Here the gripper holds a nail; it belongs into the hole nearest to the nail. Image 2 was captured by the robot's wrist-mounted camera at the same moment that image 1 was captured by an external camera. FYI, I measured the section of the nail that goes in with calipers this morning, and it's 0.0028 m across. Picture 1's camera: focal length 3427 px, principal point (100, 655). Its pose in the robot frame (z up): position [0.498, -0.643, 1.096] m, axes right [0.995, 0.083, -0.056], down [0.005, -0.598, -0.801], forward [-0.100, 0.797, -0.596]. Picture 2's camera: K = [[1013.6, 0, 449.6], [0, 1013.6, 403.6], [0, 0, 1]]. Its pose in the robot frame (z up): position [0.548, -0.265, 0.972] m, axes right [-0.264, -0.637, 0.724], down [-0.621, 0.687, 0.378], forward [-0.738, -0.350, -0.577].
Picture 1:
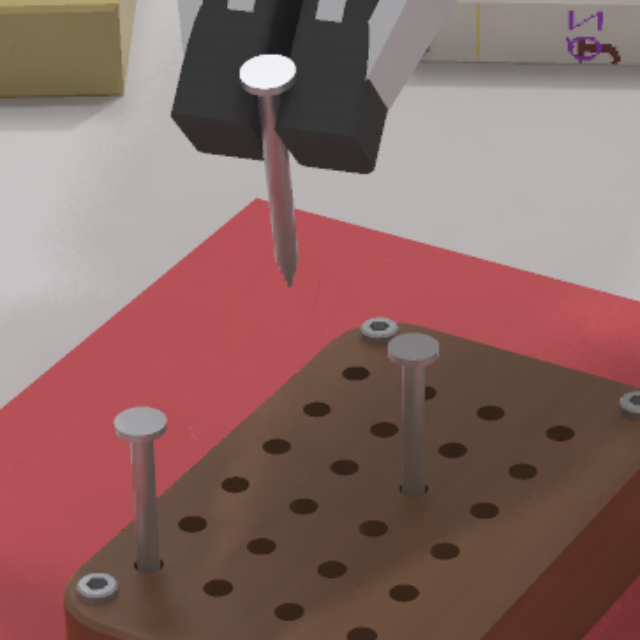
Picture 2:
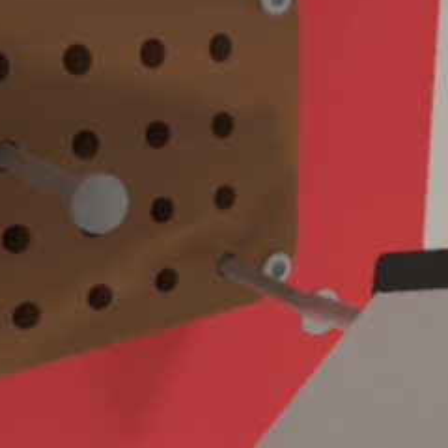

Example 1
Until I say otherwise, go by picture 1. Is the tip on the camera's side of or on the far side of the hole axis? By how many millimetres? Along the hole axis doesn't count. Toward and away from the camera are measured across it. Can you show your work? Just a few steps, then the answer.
Picture 1: tip at (289, 286), hole at (303, 506)
Picture 2: tip at (279, 296), hole at (93, 223)
Let g be the gap along the axis, d the offset away from picture 1's camera, and s the offset to the right in picture 1
s ≈ -1.0 mm
In picture 1 it looks 25.6 mm out along the axis: 0.83 g + 0.56 d = 25.6
In picture 2 it looks -2.4 mm across the axis (down is positive): 0.93 d - 0.37 s = -2.4
Solving: g = 32.9 mm, d = -3.0 mm
Final answer: 3.0 mm to the camera's side
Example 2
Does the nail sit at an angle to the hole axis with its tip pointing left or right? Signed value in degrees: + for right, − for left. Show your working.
Tip at (289, 286)
30 mm back along its center line: (268, 78)
If it were straight, that would be at (283, 52)
The difference has a component of 16.0 px left
At about 9.09 px/mm, that's 16.0 / 9.09 = 1.8 mm
Its rear end leans asin(1.8 / 30) = 3° that way, so its tip points right
Final answer: 3
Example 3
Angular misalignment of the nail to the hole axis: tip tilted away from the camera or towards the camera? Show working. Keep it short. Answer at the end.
Tip at (289, 286)
30 mm back along its center line: (268, 78)
If it were straight, that would be at (283, 52)
The difference has a component of 21.1 px towards the camera
At about 4.16 px/mm, that's 21.1 / 4.16 = 5.1 mm
Its rear end leans asin(5.1 / 30) = 10° that way, so its tip points away from the camera
Final answer: away
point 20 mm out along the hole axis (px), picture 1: (300, 367)
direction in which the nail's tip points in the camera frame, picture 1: [0.12, 0.69, 0.72]
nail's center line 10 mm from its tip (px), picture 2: (352, 319)
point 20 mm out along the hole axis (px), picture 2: (185, 272)
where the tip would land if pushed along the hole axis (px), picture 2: (115, 213)
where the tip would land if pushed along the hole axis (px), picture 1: (296, 520)
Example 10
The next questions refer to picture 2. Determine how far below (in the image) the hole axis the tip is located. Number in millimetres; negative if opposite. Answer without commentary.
-2.4
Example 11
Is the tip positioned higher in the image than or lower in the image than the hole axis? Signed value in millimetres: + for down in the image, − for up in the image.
-2.4
